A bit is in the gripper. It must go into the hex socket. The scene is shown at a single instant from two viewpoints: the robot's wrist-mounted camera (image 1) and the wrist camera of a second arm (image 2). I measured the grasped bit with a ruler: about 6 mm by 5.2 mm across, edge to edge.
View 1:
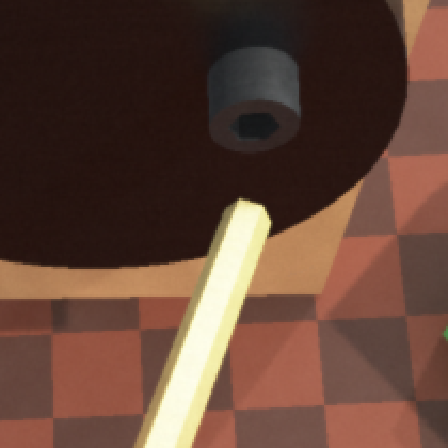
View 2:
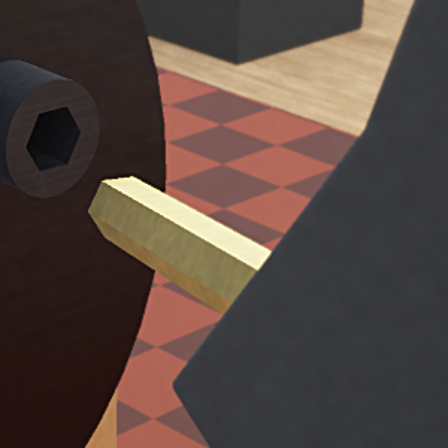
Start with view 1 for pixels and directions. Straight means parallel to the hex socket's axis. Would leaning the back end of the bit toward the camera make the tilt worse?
Yes

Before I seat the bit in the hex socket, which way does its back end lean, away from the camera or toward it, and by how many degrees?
Toward the camera, by 11 degrees.

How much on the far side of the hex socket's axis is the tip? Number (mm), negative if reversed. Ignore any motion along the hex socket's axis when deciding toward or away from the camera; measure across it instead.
3

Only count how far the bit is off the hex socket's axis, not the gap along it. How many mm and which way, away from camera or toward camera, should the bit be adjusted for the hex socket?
3 mm toward the camera.

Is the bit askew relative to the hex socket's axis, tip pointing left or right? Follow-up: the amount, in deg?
Right, 18°

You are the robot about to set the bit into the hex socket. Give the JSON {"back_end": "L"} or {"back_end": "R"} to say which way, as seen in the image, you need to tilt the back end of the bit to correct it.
{"back_end": "R"}
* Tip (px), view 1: (248, 213)
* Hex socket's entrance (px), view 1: (254, 127)
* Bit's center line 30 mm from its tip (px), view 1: (173, 417)
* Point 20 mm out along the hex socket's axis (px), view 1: (259, 274)
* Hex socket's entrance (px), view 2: (53, 139)
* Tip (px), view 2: (117, 206)
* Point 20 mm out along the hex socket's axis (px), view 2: (197, 203)
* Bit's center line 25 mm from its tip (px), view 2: (231, 274)
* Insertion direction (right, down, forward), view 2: [-0.67, -0.42, 0.61]
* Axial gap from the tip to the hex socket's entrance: 10 mm
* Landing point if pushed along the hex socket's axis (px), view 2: (48, 174)
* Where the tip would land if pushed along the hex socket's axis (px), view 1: (246, 142)
